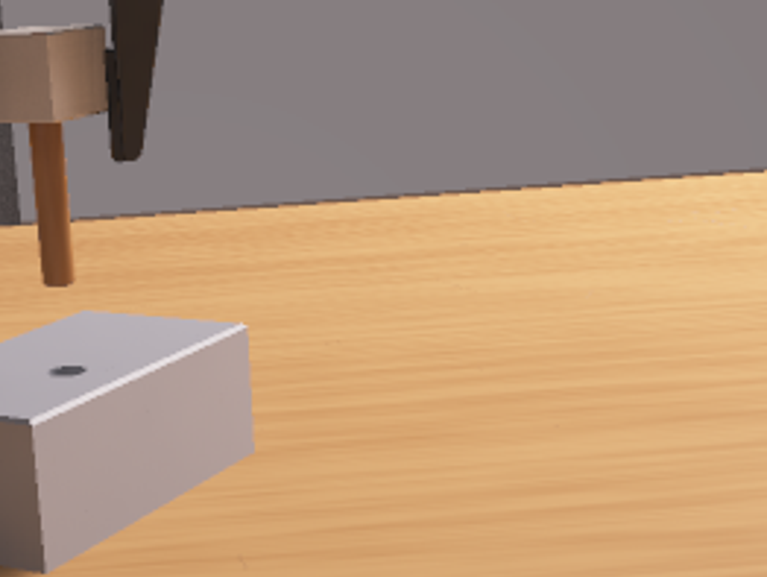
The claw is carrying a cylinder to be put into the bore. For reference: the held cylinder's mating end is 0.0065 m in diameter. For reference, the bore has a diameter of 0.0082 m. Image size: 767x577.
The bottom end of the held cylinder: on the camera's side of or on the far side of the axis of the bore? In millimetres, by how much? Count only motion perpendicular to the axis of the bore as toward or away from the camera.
Unclear from this view: somewhere between 7 mm to the camera's side and 3 mm to the far side. I'd look again from closer, or from another side.
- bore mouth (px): (66, 371)
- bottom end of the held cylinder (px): (59, 284)
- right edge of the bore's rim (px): (86, 369)
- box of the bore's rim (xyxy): [46, 366, 86, 376]
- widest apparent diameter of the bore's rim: 41 px
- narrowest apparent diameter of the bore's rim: 10 px
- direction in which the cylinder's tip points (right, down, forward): [0.07, 0.96, 0.28]
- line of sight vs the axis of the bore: 75°
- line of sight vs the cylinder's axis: 78°
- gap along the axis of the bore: 18 mm
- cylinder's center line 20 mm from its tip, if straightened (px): (50, 183)
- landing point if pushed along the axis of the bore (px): (66, 370)
